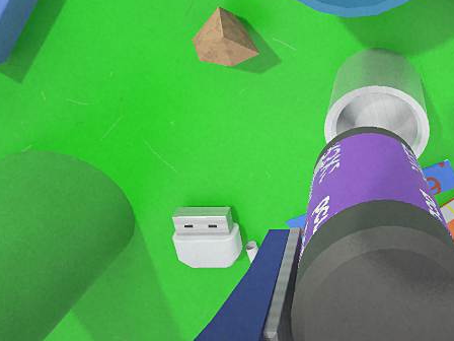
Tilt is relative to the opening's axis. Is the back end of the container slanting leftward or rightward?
It slants rightward.
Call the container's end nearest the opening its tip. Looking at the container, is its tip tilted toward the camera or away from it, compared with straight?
away
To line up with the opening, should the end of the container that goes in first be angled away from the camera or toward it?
toward
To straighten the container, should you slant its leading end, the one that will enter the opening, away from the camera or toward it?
toward
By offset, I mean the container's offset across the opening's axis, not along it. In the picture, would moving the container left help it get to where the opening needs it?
No
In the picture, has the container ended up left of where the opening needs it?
Yes
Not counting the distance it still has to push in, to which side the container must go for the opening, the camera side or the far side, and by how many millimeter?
To the far side, 13.1 mm.
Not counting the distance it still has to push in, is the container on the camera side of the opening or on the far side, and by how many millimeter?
On the camera side, 13.1 mm.
